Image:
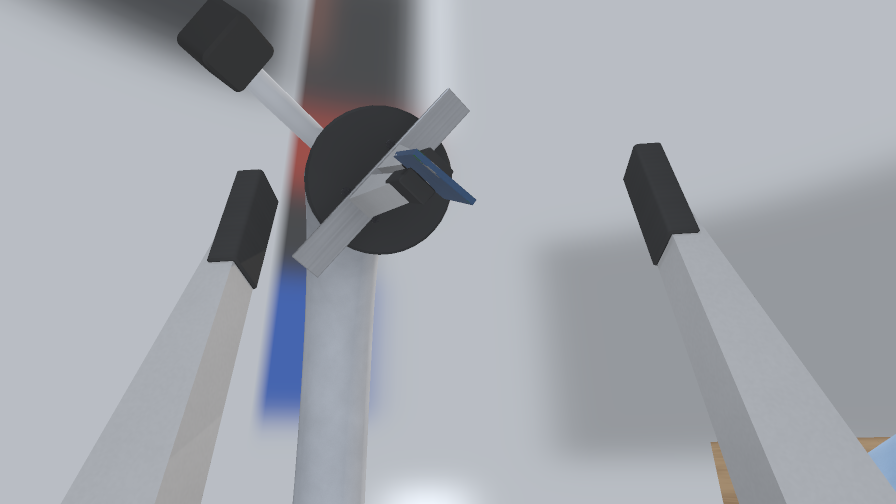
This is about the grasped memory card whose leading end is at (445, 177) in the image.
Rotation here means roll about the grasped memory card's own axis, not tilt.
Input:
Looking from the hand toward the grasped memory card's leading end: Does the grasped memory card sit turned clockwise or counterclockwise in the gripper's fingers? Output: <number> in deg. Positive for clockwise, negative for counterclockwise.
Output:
5
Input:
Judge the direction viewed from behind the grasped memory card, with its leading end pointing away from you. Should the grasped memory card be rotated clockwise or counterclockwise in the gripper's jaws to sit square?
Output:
Counterclockwise
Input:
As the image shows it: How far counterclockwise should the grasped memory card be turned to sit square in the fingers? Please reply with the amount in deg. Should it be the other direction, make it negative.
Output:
-5
